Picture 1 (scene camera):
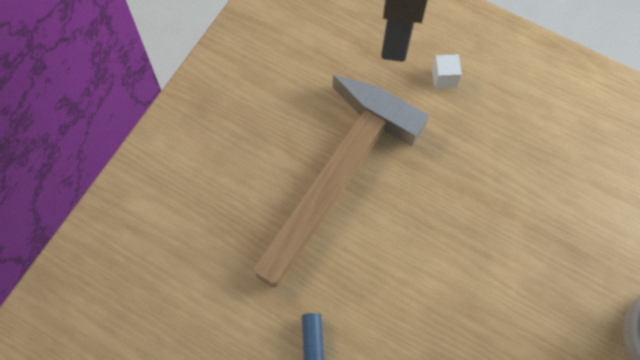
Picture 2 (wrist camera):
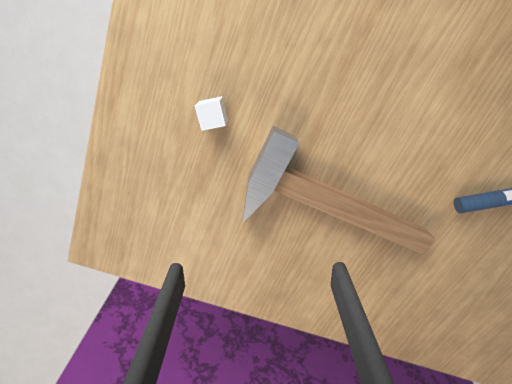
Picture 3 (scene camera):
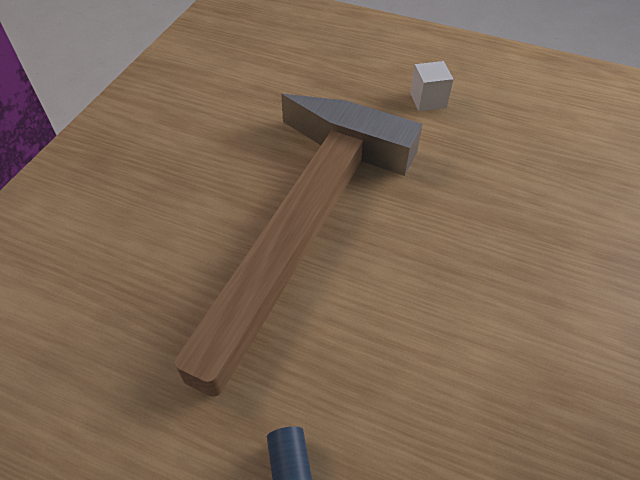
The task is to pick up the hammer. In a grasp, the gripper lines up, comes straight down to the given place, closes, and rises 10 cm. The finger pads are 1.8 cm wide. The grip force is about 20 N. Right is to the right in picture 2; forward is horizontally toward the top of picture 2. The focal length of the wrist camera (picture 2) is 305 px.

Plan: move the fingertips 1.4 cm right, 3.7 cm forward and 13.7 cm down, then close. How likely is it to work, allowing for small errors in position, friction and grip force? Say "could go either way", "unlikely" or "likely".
could go either way
